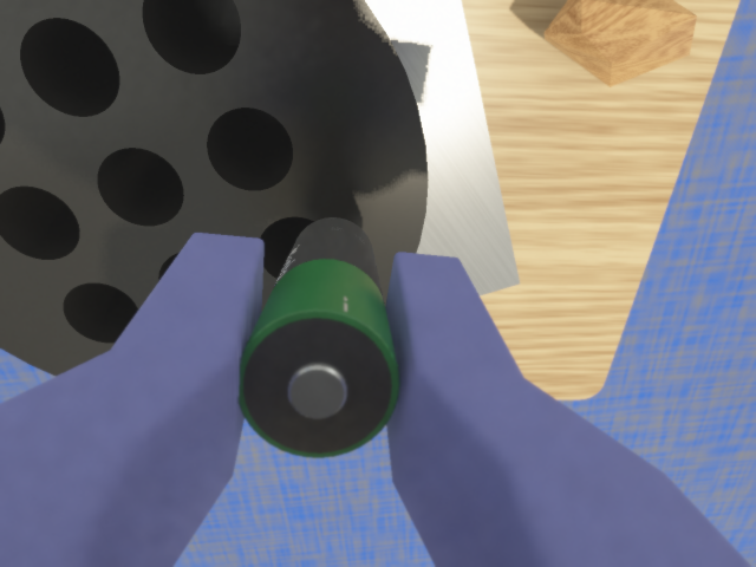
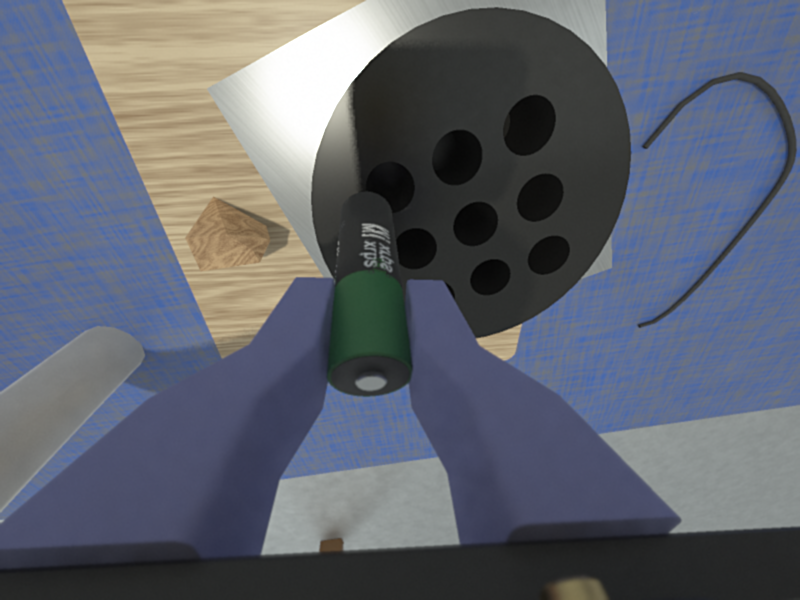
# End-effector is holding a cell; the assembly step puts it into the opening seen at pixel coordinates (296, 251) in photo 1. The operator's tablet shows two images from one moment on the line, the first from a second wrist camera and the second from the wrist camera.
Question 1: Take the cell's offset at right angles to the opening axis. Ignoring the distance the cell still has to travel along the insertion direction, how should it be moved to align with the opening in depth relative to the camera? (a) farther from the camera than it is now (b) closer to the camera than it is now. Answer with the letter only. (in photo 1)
a

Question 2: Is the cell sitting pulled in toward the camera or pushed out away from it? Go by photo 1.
Pulled in toward the camera, 7 mm.

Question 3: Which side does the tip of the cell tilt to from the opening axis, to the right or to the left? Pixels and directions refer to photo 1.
Right

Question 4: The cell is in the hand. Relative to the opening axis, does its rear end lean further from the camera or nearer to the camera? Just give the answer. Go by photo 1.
Nearer

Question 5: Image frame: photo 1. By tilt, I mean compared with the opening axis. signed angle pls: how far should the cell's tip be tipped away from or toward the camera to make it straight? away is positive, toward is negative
-15.2°

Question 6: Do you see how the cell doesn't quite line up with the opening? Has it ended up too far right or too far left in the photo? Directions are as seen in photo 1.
It's ended up too far right.

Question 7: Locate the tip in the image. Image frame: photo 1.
(333, 257)

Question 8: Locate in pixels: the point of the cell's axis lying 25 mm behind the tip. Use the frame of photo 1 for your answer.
(329, 287)

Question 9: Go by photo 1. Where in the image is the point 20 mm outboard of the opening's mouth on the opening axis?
(290, 293)

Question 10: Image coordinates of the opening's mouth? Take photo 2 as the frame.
(390, 188)

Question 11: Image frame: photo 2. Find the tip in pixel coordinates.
(366, 215)

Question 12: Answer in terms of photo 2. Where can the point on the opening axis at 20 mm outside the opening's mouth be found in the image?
(392, 200)

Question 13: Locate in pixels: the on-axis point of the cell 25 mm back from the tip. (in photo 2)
(367, 258)

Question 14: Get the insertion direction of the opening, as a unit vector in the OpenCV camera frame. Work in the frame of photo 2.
[-0.06, -0.52, 0.85]

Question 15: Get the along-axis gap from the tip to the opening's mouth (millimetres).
14 mm

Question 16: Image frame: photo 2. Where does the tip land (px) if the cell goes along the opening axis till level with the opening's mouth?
(367, 205)

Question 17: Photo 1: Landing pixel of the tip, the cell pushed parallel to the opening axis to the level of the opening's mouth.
(333, 230)
